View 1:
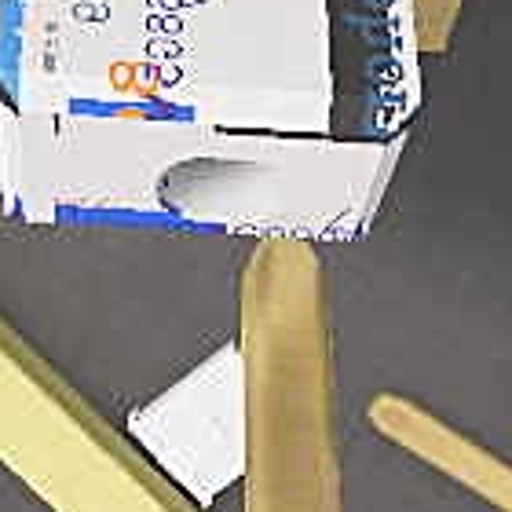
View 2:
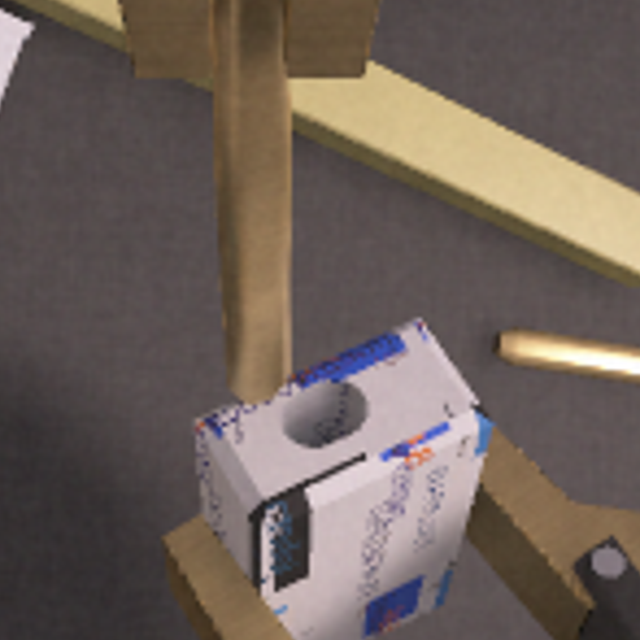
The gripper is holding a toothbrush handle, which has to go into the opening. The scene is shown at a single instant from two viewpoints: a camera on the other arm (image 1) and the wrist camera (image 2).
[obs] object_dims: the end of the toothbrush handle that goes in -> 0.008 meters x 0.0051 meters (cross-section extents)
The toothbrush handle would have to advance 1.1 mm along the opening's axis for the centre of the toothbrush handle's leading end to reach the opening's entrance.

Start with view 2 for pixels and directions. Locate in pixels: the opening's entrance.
(323,413)

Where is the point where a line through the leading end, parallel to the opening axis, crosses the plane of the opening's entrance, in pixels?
(258,398)

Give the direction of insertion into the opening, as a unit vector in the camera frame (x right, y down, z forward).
[0.02, 0.44, 0.90]

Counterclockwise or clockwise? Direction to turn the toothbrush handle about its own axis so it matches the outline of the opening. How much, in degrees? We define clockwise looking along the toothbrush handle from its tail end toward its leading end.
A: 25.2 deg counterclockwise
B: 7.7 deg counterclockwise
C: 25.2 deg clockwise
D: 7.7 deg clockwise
B

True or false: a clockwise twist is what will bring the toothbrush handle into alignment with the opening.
False

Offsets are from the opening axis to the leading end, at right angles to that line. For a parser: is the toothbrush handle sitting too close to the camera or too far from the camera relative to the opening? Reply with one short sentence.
It is too far from the camera.

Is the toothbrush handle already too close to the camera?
No

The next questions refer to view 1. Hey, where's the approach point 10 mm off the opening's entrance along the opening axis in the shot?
(223,290)

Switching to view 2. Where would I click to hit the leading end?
(257,393)

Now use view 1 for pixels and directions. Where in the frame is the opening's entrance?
(222,191)

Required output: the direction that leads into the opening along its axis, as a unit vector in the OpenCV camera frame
[0.00, -0.92, 0.40]

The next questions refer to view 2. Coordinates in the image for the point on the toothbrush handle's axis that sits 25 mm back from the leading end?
(255,275)

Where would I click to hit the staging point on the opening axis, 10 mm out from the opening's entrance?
(326,370)

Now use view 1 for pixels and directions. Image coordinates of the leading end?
(283,247)

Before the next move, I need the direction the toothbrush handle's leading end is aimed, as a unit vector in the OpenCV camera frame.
[0.00, -0.92, 0.40]

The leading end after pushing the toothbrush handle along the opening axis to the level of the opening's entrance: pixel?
(283,236)

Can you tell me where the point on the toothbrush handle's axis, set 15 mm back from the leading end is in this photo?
(289,393)
